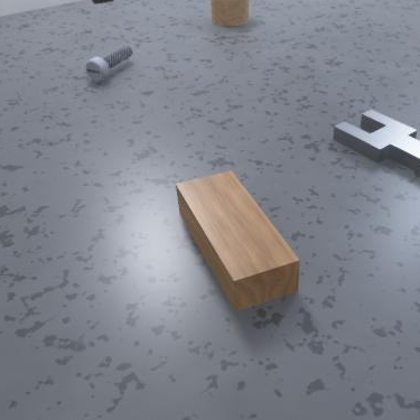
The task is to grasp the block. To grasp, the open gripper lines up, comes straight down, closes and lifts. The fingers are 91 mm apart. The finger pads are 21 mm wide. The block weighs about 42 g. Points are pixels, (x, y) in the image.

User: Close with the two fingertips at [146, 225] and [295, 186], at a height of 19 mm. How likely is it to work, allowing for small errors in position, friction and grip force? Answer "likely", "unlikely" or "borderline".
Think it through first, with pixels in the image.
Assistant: Way in: clear.
The fingers overlap it by 3 mm from their tips.
Width at the pads: 35 mm
Once gripped, the pads press on it head-on.
Weight: about 42 g
Center of mass: [233, 234], 18 mm horizontally from the middle of where it's gripped
The pads can hold that.
Answer: likely
